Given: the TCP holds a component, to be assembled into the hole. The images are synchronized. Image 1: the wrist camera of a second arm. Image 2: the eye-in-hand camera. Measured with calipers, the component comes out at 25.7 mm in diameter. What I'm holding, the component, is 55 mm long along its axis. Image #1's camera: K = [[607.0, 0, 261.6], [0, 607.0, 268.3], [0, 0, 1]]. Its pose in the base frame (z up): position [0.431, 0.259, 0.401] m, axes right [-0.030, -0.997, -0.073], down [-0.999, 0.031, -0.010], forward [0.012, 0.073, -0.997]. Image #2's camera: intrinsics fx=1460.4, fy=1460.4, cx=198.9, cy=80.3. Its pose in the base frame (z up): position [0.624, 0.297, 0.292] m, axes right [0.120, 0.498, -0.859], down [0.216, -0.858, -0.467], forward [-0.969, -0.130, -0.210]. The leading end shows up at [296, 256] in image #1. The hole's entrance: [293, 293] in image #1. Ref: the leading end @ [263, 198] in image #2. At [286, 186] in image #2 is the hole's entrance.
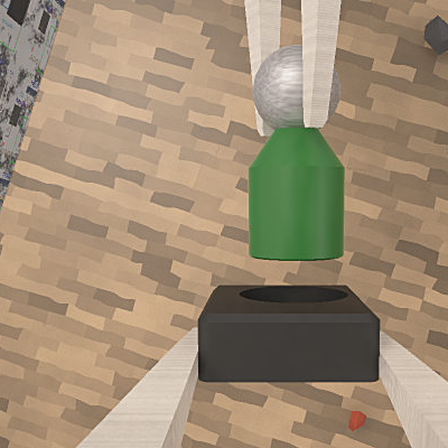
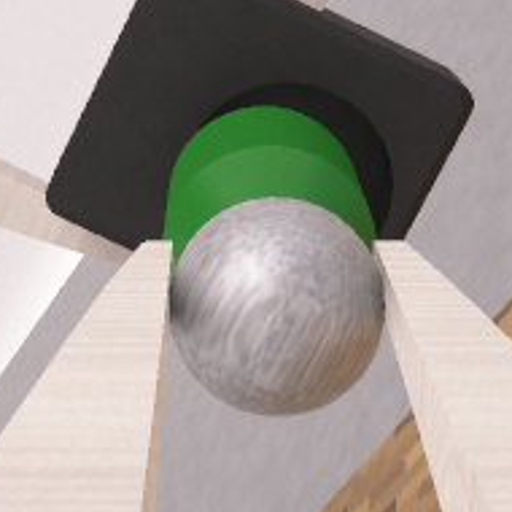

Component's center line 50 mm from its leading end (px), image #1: [296, 65]
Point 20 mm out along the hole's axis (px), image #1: [294, 222]
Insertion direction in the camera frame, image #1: [0.00, 0.99, 0.12]
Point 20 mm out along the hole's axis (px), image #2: [294, 227]
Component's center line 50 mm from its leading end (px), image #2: [279, 327]
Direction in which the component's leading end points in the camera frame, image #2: [0.01, -0.18, 0.98]
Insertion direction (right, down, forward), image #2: [0.01, -0.19, 0.98]
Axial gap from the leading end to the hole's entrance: 10.9 mm
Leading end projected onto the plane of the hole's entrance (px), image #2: [260, 177]
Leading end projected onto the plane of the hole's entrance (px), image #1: [295, 296]
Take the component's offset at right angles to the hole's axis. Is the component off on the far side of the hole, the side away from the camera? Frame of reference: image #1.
No
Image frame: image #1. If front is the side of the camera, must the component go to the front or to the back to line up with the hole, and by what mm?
To the back, 3.9 mm.
